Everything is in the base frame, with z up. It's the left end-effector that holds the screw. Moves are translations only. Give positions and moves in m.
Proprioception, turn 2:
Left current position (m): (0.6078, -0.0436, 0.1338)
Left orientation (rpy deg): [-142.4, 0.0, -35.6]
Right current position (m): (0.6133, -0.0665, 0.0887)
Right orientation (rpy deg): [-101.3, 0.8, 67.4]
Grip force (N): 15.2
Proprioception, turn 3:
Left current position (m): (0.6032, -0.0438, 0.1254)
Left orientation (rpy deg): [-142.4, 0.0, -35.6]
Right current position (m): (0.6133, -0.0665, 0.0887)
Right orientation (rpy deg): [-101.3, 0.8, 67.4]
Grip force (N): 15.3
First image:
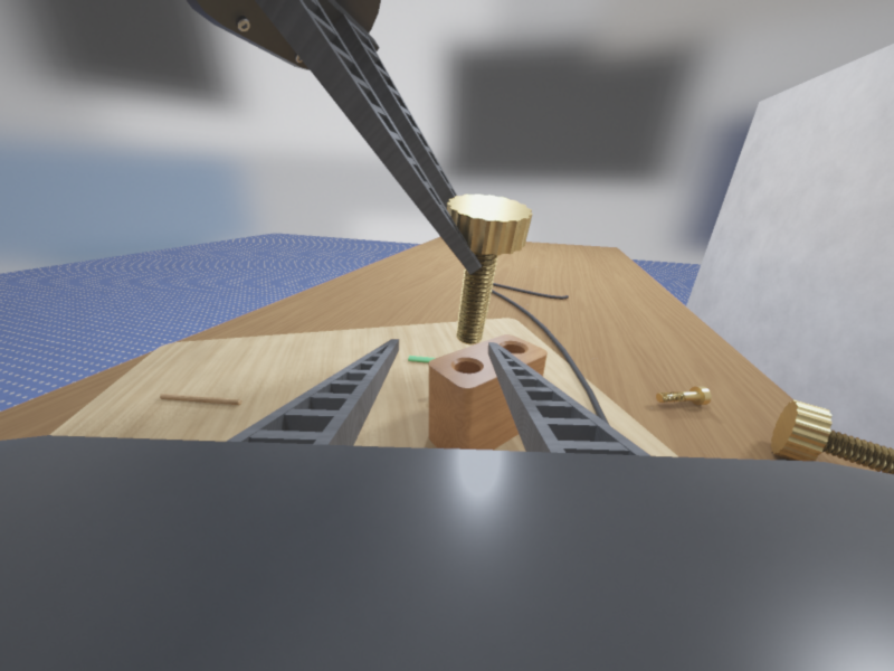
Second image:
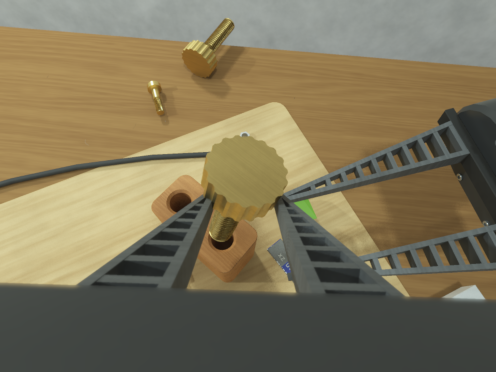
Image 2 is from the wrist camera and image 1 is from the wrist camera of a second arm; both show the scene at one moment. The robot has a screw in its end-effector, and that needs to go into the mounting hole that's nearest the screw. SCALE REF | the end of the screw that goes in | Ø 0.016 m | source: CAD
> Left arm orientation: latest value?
[-142.4, 0.0, -35.6]

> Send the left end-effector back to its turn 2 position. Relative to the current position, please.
(0.0046, 0.0002, 0.0084)
